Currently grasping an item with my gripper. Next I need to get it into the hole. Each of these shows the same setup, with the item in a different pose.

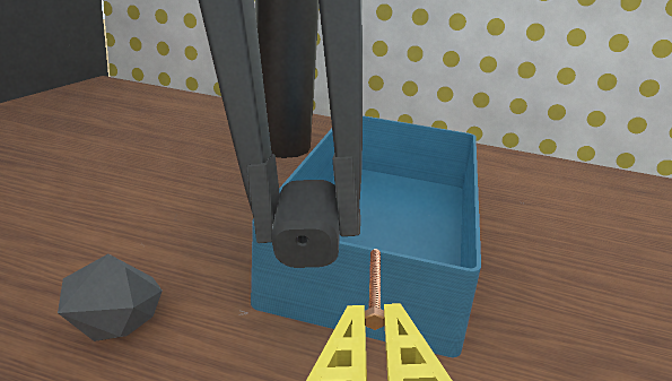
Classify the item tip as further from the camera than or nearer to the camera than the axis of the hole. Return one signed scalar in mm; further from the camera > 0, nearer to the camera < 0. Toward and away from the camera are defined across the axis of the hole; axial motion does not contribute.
-9.2
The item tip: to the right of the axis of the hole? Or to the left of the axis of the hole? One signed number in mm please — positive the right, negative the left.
22.4
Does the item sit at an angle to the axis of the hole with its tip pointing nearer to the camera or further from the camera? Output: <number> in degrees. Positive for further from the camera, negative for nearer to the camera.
9
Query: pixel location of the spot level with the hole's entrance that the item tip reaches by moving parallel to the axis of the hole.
(374, 223)

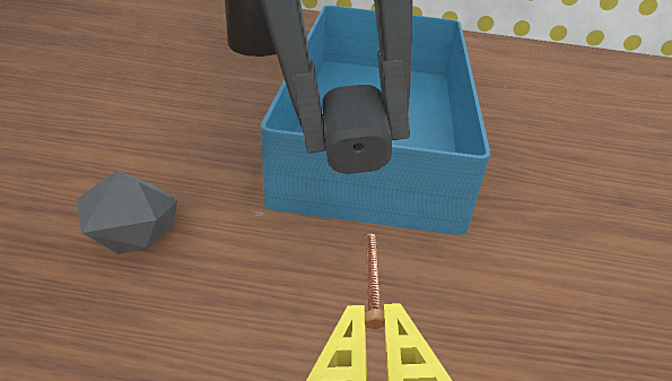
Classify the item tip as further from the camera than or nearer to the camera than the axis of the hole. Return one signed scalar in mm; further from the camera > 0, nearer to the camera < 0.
4.9
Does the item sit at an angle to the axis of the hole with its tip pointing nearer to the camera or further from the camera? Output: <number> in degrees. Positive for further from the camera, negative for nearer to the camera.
8
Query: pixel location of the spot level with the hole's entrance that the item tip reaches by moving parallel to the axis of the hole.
(359, 158)

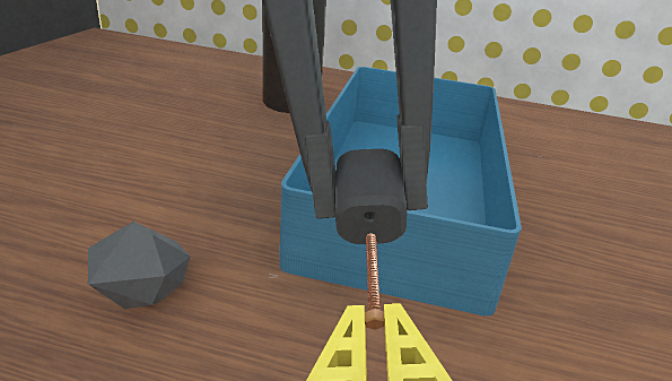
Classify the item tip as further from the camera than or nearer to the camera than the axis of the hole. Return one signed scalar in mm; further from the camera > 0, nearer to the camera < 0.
0.0
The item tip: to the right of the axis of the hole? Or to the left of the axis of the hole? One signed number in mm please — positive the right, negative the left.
0.0
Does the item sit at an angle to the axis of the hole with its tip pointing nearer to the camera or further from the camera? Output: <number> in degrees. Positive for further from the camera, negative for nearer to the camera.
0
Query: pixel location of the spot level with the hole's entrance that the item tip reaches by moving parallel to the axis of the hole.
(370, 217)

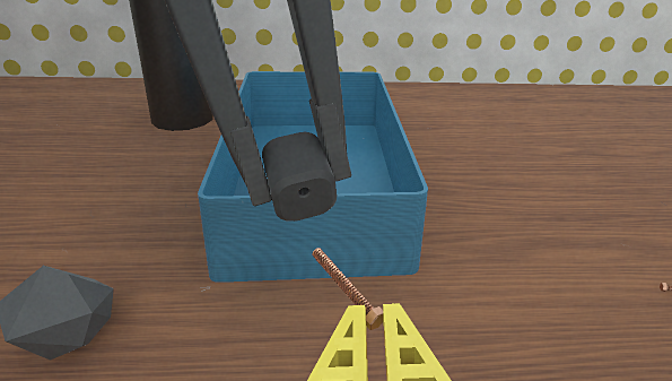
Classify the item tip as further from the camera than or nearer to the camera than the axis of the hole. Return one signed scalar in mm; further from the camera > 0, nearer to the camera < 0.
-4.7
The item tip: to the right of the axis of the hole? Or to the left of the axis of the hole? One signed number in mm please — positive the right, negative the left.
-1.8
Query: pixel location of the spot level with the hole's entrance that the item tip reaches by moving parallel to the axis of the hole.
(295, 184)

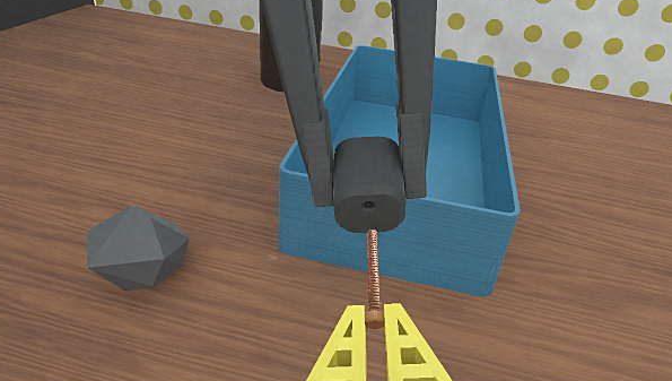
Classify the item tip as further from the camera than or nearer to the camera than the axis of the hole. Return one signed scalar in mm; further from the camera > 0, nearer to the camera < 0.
1.1
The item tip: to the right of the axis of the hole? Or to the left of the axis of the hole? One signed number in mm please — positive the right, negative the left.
0.7
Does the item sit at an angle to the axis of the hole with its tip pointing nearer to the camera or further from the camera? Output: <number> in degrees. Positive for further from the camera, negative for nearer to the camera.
-2
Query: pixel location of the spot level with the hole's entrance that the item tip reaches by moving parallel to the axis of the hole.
(371, 208)
